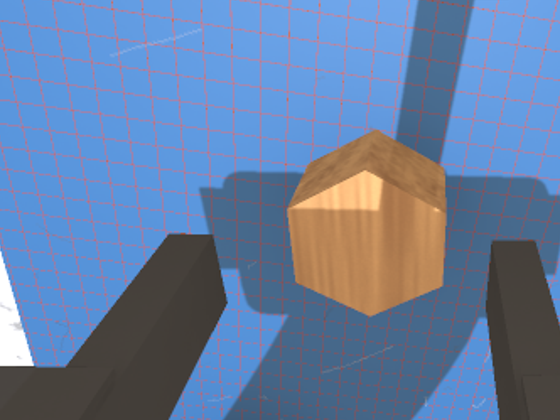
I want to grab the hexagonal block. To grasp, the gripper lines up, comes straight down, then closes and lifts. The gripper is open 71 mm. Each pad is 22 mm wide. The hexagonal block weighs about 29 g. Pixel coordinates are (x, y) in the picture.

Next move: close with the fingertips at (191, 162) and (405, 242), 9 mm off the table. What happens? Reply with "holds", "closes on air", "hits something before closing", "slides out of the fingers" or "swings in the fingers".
hits something before closing
